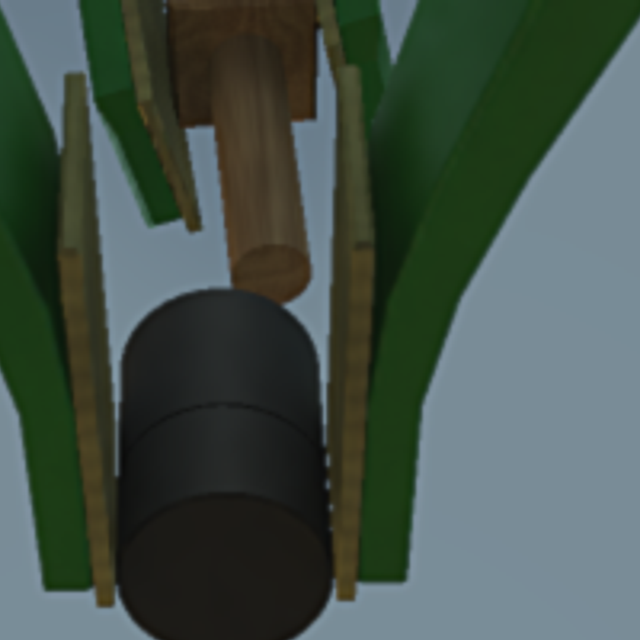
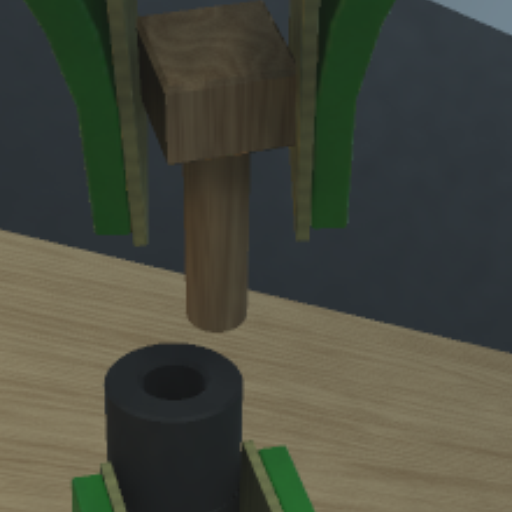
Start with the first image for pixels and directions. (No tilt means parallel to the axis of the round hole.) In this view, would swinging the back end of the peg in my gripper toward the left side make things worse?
Yes
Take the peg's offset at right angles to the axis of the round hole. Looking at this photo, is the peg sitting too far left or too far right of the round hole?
It's sitting too far right.
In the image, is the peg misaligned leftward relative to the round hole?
No
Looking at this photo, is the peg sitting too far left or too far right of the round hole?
It's sitting too far right.
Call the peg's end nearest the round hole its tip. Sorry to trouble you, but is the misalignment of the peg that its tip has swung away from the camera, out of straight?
Yes
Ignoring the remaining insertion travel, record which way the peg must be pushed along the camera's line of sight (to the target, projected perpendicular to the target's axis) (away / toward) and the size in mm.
Away, 2.0 mm
